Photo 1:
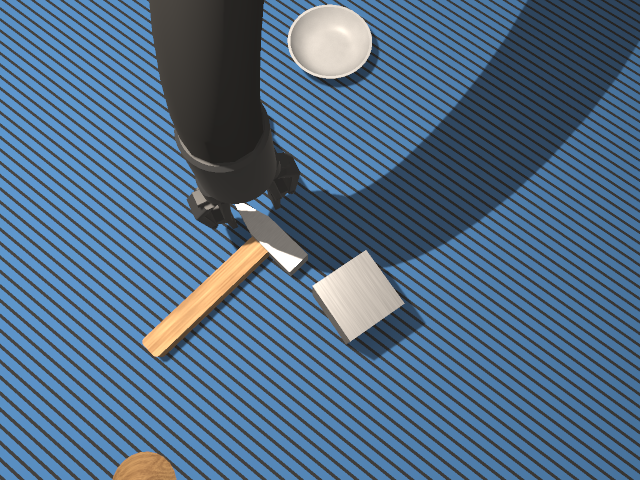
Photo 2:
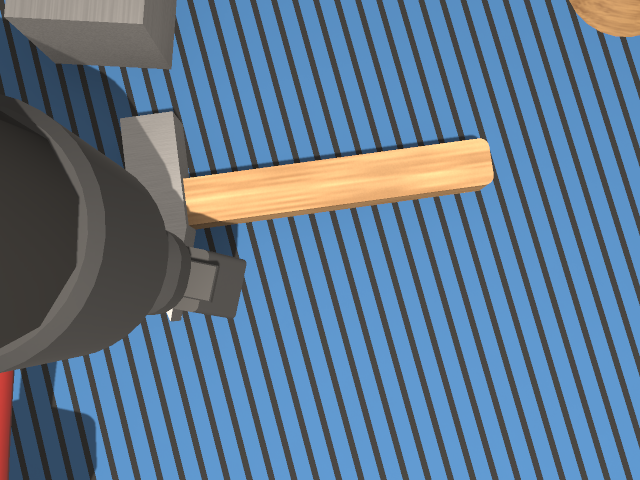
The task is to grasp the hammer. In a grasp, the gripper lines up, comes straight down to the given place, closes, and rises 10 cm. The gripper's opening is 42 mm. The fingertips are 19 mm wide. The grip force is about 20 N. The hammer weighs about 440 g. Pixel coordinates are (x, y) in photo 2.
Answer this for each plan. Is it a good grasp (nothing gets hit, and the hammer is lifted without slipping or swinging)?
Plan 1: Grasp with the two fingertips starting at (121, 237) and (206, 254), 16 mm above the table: Yes.
